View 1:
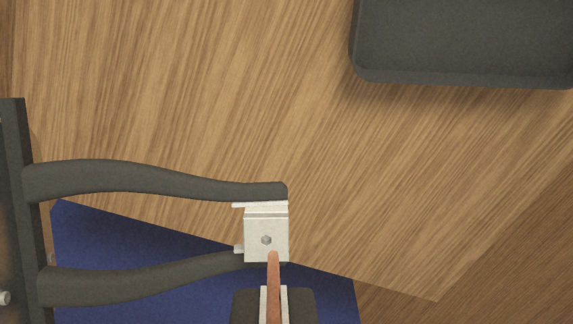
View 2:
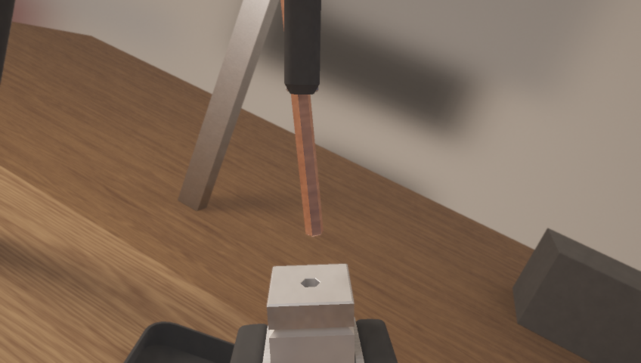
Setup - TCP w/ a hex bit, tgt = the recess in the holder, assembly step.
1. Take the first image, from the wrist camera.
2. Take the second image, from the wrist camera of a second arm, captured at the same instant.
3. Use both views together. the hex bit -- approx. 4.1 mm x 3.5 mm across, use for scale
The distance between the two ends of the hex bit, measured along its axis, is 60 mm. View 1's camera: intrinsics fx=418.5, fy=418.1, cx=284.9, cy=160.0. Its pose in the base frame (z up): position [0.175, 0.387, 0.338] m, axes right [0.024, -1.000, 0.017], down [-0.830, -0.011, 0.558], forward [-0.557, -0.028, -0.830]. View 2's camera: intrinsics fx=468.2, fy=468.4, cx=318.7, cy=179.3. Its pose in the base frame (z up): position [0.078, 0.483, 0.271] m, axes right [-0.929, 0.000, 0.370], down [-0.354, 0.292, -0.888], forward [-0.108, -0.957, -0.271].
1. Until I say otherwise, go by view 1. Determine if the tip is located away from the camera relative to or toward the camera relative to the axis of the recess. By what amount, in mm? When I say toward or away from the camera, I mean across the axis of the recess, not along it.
Away, 1.2 mm
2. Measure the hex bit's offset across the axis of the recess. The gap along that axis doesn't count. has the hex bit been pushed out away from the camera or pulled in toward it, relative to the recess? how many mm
pushed out away from the camera, 1.2 mm
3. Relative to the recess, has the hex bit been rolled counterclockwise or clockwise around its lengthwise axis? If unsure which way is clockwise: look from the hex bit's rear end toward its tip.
Counterclockwise
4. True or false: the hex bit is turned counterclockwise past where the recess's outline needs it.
True
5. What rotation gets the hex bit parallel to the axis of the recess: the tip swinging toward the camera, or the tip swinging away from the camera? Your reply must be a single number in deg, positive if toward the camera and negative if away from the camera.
4
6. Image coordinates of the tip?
(273, 255)
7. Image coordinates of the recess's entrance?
(266, 240)
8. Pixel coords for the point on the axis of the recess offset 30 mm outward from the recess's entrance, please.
(264, 276)
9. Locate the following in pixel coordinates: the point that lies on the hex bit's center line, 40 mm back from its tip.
(273, 307)
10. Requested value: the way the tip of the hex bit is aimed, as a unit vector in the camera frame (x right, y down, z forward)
[-0.03, -0.12, 0.99]
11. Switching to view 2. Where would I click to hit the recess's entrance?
(310, 282)
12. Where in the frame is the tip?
(314, 233)
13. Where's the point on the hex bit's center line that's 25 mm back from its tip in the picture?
(303, 122)
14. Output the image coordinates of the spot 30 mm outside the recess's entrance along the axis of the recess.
(305, 151)
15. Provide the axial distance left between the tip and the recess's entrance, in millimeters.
10.7 mm
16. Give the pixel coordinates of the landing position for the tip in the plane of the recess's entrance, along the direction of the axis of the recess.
(316, 276)
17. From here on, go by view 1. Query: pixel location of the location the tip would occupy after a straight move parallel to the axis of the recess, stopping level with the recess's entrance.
(273, 243)
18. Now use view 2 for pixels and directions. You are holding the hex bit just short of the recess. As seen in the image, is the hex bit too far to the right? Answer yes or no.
Yes
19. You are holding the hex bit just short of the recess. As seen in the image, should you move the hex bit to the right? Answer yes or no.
No
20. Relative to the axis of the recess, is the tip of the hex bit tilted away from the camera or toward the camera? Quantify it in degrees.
0°
